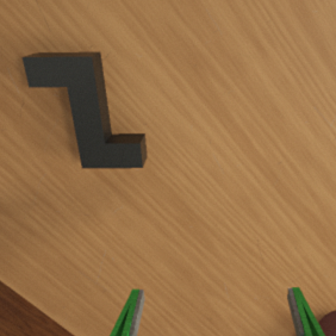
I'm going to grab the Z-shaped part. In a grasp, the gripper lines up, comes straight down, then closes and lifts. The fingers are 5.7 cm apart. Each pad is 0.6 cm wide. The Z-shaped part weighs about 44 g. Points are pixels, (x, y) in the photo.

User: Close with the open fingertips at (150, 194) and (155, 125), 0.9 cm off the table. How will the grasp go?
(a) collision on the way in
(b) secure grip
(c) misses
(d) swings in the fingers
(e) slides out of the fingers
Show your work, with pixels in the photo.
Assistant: Way in: clear.
Between the pads: nothing. They close 0.3 cm to the side of it.
Answer: c
